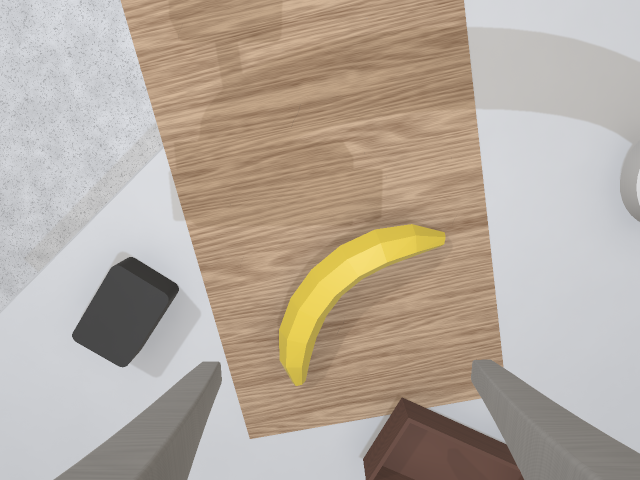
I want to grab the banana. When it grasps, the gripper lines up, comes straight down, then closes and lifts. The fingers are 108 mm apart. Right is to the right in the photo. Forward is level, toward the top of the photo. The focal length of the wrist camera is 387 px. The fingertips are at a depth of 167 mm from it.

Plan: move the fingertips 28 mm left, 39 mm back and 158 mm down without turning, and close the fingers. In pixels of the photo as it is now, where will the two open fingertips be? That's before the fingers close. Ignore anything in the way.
(237, 307) and (364, 306)

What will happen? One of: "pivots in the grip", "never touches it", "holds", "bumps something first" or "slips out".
slips out

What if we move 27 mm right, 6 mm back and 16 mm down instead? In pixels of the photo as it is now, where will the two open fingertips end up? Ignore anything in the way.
(286, 363) and (513, 361)

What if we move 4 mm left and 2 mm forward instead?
(212, 367) and (463, 366)

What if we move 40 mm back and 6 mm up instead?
(223, 459) and (468, 458)

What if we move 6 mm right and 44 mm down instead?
(252, 326) and (452, 324)

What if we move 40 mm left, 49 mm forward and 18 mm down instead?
(135, 251) and (375, 249)

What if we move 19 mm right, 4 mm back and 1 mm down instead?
(266, 378) and (513, 377)

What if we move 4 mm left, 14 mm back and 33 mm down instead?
(230, 358) and (437, 357)

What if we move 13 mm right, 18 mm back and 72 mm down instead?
(272, 331) and (445, 330)
